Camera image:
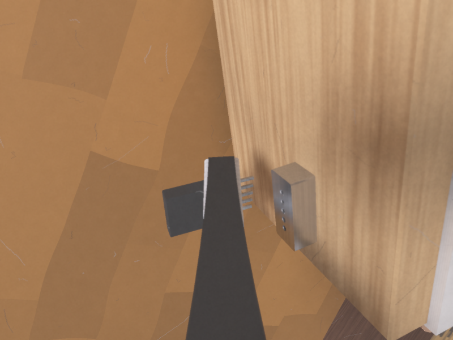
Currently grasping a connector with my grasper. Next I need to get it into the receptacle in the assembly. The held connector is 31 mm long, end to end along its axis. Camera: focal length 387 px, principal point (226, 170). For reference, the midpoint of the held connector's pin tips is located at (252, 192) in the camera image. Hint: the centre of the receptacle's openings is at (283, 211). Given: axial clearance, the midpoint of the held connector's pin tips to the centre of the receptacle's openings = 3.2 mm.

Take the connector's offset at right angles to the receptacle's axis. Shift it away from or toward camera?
Toward
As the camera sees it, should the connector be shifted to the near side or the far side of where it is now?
the near side
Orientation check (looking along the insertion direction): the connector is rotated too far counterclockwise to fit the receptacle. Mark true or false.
False
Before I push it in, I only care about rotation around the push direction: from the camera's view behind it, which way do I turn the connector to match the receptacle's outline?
Counterclockwise
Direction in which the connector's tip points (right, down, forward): [0.94, -0.23, 0.27]
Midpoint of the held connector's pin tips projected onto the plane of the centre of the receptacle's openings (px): (260, 189)
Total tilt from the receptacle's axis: 5°
